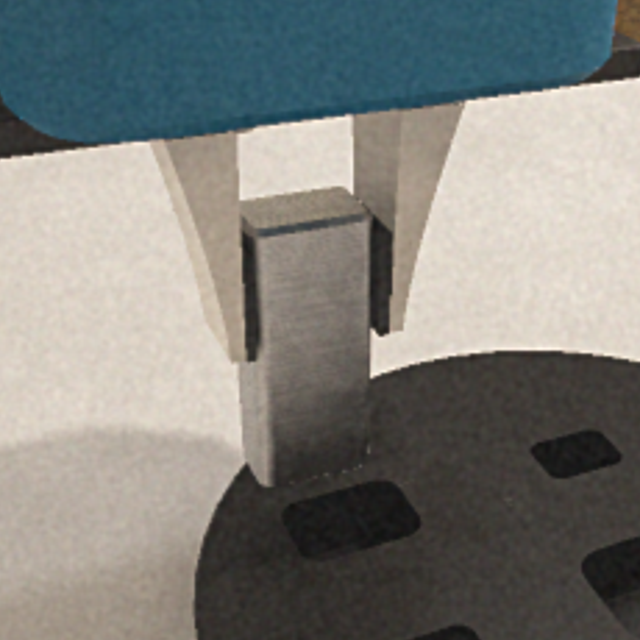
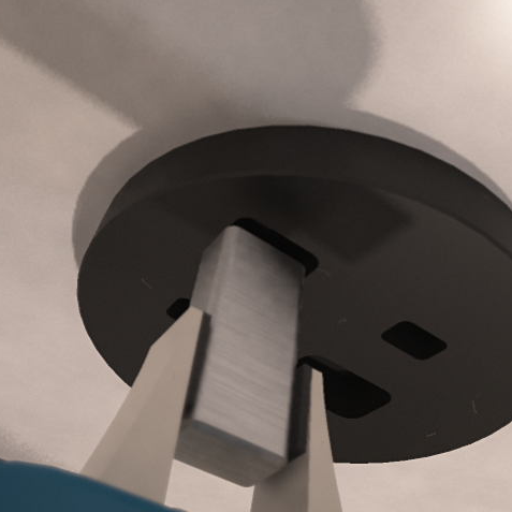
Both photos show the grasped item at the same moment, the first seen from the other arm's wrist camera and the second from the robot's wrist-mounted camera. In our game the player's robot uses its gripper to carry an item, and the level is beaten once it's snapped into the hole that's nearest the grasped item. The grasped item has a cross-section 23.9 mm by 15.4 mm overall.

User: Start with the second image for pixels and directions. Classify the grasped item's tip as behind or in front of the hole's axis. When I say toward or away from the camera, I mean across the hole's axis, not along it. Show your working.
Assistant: The second image: leading end at (254, 259), hole at (266, 254)
The first image: leading end at (306, 460), hole at (351, 518)
Let g be the gap along the axis, d the offset away from the second image's camera, and s the offset to the right in the second image
s ≈ -2.9 mm
In the second image it looks 2.0 mm out along the axis: 0.74 g + 0.67 d + 0.01 s = 2.0
In the first image it looks 12.0 mm out along the axis: 0.72 g - 0.47 d + 0.51 s = 12.0
Solving: g = 12.0 mm, d = -10.3 mm
Answer: In front

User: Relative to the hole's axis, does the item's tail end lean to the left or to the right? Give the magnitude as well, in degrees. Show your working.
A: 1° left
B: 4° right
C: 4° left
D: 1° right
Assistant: Leading end at (254, 259)
50 mm back along its center line: (225, 432)
If it were straight, that would be at (208, 437)
The difference has a component of 15.2 px to the right
At about 4.95 px/mm, that's 15.2 / 4.95 = 3.1 mm
Its tail end leans asin(3.1 / 50) = 4° that way, so its leading end points to the left
Answer: B

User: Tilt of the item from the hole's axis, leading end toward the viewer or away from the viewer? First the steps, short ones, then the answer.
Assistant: If it were straight, the item would be seen about 49° from end-on
It's seen about 45° from end-on
Its tail end leans 49 - 45 = 4° toward the viewer, so its leading end points away from the viewer
Answer: Away

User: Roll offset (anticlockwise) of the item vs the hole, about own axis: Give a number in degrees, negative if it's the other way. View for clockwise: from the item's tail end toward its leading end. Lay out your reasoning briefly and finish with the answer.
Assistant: Across its leading end, its midline runs from (219, 239) to (288, 278)
Matched to the hole, that would run from (218, 239) to (288, 278)
So it's rolled about 1° clockwise
Answer: -1

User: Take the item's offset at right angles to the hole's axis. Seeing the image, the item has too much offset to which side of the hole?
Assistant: The left

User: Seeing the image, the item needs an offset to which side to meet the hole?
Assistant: The right
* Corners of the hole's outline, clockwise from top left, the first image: (274, 507), (391, 475), (428, 530), (307, 566)
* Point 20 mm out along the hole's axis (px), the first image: (352, 446)
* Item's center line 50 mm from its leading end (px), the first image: (301, 236)
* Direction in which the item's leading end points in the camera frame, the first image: [-0.01, 0.82, 0.57]
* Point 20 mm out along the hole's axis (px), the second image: (253, 310)
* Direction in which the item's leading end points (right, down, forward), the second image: [0.07, -0.71, 0.71]
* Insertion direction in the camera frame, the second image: [0.15, -0.73, 0.66]
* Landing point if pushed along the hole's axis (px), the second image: (262, 227)
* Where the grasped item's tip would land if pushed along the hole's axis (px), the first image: (307, 502)
